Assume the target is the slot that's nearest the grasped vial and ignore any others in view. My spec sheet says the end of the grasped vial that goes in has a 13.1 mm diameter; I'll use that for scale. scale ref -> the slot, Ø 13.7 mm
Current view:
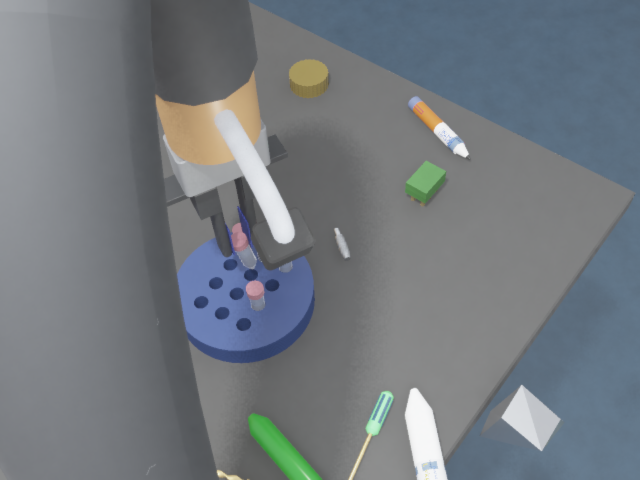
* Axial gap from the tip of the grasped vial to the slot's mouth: 12 mm
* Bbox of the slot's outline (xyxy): [243, 268, 258, 280]
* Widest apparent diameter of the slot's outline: 14 px
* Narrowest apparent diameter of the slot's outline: 12 px
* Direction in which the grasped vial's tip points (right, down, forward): [0.19, 0.52, 0.84]
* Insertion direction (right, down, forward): [0.04, 0.58, 0.81]

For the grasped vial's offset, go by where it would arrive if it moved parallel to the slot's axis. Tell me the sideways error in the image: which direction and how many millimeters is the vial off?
Right, 3 mm

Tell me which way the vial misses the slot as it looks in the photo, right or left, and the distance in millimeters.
Right, 3 millimeters
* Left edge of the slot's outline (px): [243, 276]
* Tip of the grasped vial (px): [253, 267]

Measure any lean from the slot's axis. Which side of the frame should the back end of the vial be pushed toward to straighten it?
Right

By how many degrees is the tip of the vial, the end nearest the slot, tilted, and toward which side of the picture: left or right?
9° to the right

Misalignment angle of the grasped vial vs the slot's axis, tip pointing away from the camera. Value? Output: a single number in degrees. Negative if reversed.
2
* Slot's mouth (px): [250, 274]
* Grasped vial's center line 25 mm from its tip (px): [245, 254]
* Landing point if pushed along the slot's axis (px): [254, 274]
